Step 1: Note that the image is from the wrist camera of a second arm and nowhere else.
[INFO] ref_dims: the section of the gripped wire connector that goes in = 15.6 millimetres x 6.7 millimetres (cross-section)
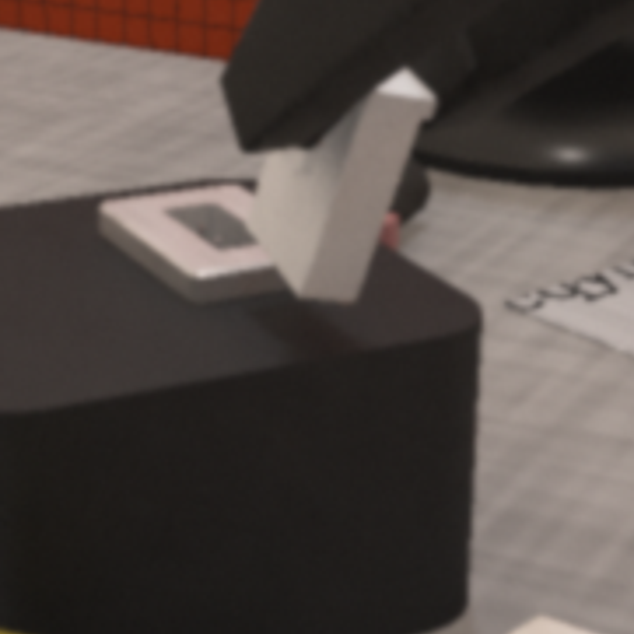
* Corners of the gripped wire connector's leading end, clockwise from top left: (242, 224), (299, 231), (356, 305), (297, 299)
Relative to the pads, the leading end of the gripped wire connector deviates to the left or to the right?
Left
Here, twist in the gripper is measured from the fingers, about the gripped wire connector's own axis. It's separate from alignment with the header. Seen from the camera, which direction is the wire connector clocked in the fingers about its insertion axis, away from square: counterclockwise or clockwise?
clockwise
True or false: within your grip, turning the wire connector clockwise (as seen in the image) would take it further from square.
True
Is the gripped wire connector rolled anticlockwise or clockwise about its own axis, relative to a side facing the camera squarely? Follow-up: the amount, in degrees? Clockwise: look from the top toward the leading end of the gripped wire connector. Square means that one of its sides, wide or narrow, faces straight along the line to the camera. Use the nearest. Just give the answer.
Anticlockwise, 30°
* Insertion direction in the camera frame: [-0.03, 0.91, 0.42]
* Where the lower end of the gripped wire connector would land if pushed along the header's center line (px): (298, 284)
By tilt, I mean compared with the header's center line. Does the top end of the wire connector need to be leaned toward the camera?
No
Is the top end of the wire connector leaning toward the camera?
Yes
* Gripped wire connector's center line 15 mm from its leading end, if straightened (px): (300, 121)
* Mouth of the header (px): (216, 225)
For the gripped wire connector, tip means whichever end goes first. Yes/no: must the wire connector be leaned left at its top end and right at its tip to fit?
yes
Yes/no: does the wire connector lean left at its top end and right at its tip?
no
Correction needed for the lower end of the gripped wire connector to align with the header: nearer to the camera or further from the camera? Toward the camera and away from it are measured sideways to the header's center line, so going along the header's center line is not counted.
Further
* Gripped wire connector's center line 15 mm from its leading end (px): (343, 132)
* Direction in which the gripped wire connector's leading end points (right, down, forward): [-0.32, 0.83, 0.45]
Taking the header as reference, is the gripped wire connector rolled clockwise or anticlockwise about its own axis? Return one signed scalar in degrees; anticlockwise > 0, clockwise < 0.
-4
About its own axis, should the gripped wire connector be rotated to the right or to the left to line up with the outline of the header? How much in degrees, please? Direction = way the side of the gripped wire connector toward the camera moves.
Right, 4°
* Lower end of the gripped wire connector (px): (298, 264)
